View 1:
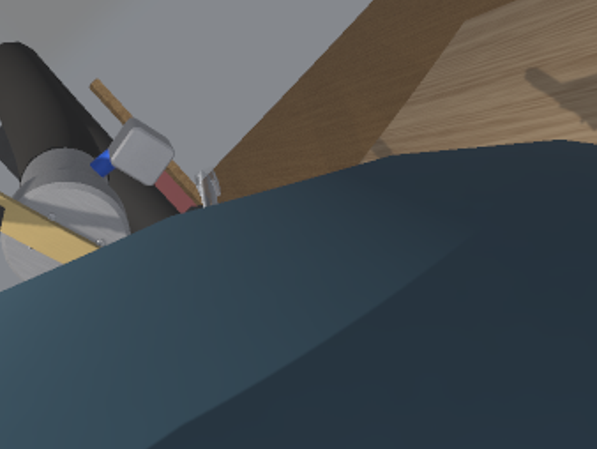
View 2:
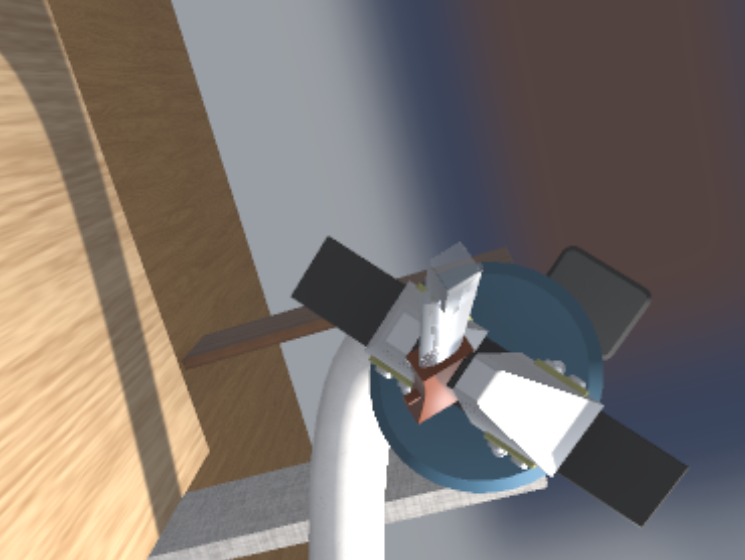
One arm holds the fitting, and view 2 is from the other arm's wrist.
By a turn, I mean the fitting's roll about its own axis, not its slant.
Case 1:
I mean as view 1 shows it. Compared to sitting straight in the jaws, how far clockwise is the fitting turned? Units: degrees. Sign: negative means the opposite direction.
-23.3
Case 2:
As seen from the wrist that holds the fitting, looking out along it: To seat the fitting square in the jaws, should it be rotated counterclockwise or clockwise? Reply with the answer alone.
clockwise
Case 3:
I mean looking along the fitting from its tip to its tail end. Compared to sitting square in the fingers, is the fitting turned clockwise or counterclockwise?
clockwise
